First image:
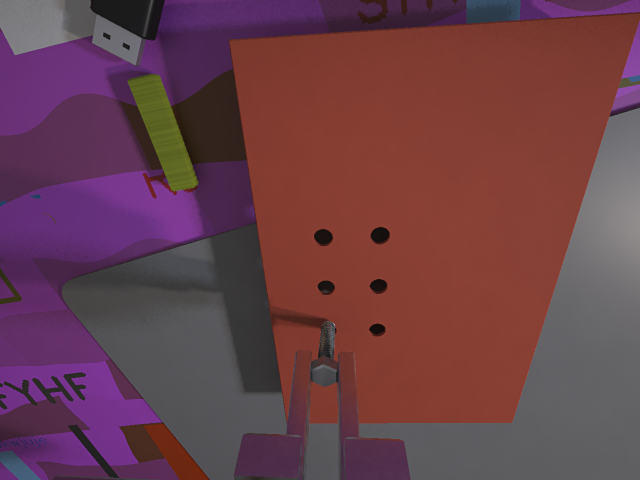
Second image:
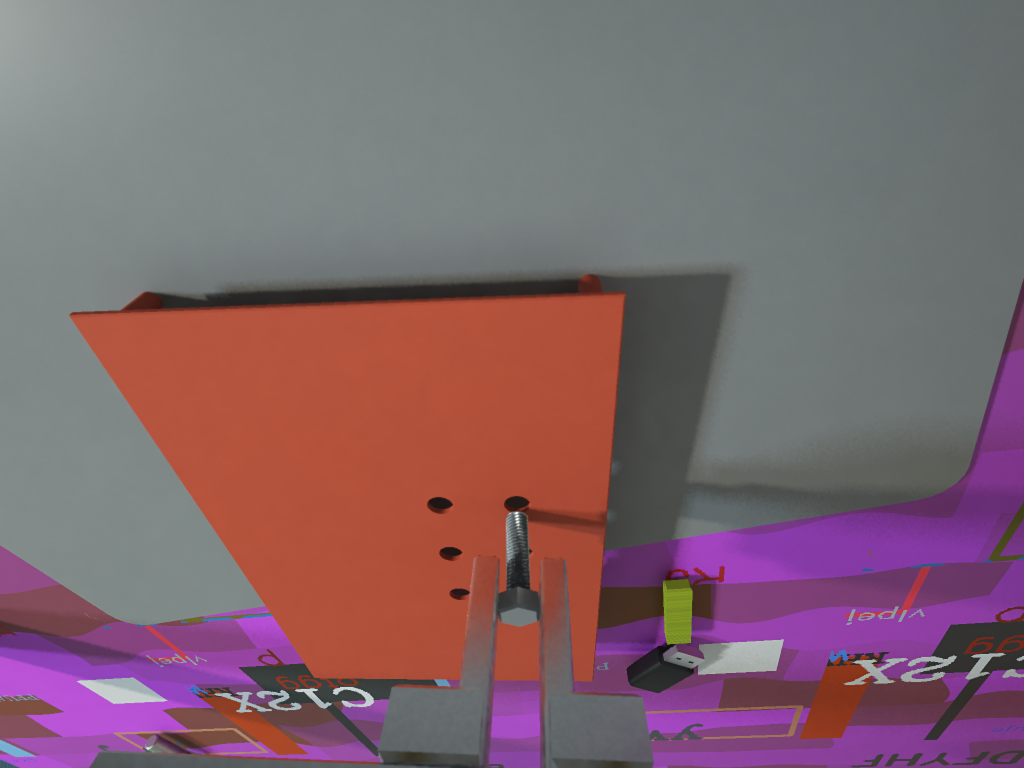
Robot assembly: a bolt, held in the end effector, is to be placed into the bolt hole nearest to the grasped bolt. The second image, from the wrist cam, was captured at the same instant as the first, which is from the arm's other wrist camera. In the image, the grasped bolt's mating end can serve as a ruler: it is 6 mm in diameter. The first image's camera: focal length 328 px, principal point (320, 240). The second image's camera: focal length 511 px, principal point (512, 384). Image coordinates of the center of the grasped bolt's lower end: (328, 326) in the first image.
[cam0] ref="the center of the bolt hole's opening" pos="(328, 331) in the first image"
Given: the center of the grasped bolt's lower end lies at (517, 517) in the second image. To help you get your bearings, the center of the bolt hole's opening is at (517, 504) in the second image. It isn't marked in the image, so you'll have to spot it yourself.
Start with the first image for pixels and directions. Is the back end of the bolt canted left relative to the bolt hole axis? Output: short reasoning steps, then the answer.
Tip at (328, 326)
20 mm back along its center line: (325, 361)
If it were straight, that would be at (327, 363)
The difference has a component of 2.3 px left
At about 2.72 px/mm, that's 2.3 / 2.72 = 0.8 mm
Its back end leans asin(0.8 / 20) = 2° that way, so its tip points right
Final answer: yes
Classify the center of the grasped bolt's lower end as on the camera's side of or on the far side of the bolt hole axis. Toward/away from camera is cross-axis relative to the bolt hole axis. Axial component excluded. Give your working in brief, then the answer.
The first image: tip at (328, 326), bolt hole at (328, 331)
The second image: tip at (517, 517), bolt hole at (517, 504)
Let g be the gap along the axis, d the offset away from the first image's camera, and s the offset to the right in the first image
s ≈ 0.0 mm
In the first image it looks -1.9 mm out along the axis: 0.67 g + 0.74 d = -1.9
In the second image it looks 3.3 mm out along the axis: 0.78 g - 0.63 d + 0.01 s = 3.3
Solving: g = 1.2 mm, d = -3.7 mm
Final answer: camera's side
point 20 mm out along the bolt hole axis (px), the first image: (327, 367)
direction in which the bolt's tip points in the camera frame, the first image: [0.08, -0.41, 0.91]
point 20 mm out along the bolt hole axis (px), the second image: (514, 572)
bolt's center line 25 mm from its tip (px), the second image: (518, 607)
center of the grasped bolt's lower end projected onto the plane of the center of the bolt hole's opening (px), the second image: (517, 513)
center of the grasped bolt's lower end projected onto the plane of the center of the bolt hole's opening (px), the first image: (328, 324)
